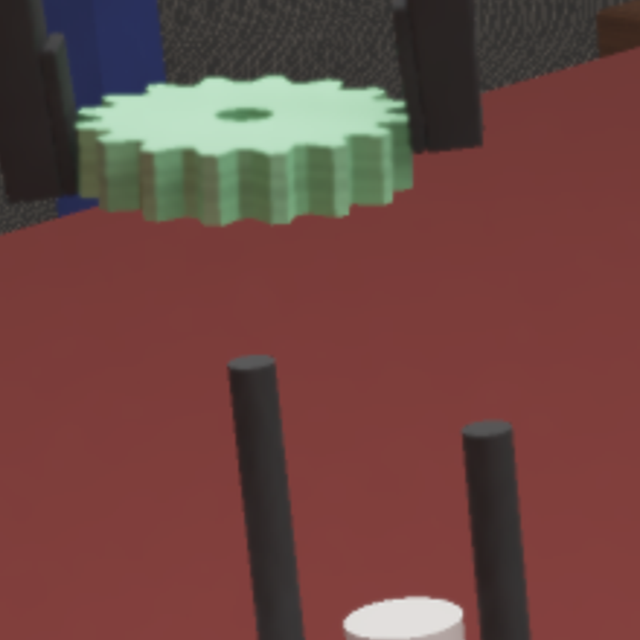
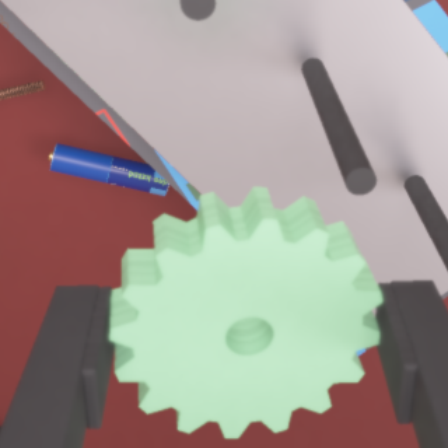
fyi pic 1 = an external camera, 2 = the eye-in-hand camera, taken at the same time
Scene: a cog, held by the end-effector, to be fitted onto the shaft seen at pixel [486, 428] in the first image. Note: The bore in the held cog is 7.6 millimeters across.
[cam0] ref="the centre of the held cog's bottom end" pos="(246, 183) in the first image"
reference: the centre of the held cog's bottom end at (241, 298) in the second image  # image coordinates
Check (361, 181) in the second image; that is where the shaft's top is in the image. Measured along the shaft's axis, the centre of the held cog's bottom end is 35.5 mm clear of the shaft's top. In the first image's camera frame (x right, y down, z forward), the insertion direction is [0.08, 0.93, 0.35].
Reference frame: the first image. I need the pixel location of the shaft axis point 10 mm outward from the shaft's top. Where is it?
(480, 355)
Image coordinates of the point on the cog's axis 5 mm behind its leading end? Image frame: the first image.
(245, 145)
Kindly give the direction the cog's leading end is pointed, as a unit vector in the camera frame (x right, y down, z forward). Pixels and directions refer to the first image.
[0.01, 0.94, 0.35]
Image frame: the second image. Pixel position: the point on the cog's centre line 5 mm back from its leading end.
(245, 319)
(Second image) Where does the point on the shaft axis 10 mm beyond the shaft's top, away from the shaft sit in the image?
(372, 207)
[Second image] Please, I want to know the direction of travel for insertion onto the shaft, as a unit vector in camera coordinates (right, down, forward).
[-0.06, -0.40, 0.91]
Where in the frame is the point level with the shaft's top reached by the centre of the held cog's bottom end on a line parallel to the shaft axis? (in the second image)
(228, 188)
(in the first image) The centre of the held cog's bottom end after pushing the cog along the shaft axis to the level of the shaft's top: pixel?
(274, 445)
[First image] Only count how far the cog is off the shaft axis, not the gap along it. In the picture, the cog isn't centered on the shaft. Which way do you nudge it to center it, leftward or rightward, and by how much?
Rightward, 28 mm
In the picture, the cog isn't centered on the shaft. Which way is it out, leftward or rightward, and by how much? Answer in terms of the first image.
Leftward, 28 mm
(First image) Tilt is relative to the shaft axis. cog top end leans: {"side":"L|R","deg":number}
{"side":"R","deg":4}
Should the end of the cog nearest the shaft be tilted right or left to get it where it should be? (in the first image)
right
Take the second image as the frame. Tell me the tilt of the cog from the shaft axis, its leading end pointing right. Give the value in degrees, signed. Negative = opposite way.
-4
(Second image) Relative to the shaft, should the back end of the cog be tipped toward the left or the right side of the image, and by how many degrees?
Toward the left side, 4 degrees
